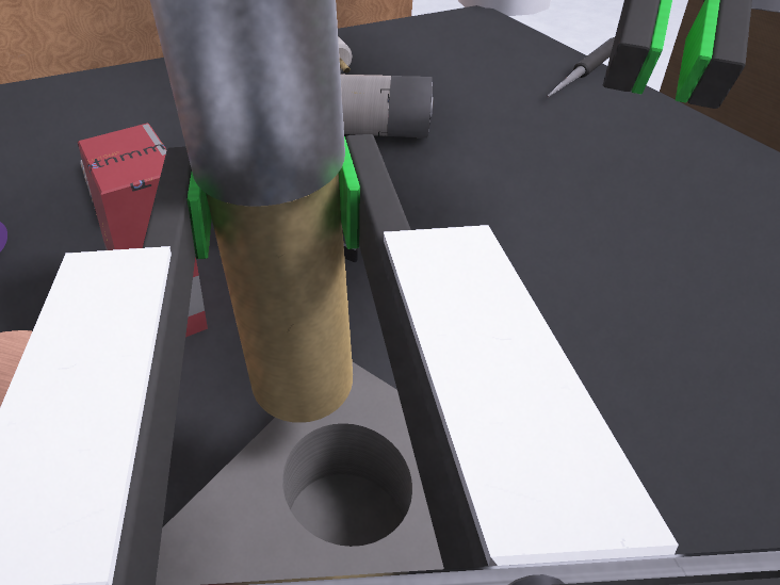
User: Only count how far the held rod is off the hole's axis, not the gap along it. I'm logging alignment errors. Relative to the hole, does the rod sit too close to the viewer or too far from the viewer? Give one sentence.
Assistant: It sits too far from the viewer.
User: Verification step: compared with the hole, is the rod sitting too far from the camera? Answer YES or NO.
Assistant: YES
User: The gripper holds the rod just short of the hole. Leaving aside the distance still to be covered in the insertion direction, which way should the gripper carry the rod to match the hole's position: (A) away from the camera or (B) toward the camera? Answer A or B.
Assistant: B
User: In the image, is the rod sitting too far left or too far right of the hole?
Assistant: Left
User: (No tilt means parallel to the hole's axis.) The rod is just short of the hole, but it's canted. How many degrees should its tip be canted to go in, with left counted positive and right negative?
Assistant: +4°
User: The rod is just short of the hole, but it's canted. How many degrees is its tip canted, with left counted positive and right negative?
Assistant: -4°
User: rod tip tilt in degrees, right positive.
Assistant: 4
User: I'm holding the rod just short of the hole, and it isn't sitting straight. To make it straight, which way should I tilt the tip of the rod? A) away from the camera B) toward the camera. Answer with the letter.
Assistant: B
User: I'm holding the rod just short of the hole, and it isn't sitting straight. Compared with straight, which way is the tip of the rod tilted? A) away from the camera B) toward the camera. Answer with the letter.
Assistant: A
